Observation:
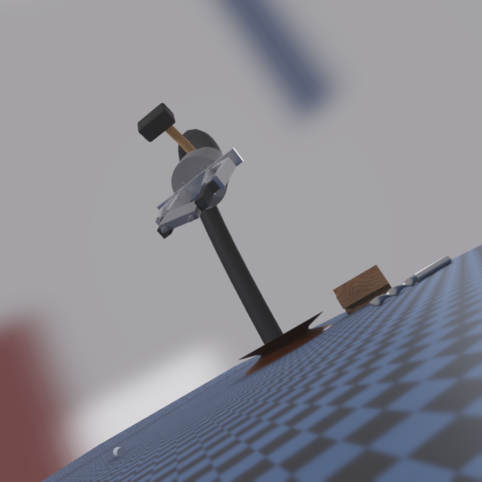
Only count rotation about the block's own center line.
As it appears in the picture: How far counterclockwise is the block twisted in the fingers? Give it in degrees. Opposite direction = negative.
-13
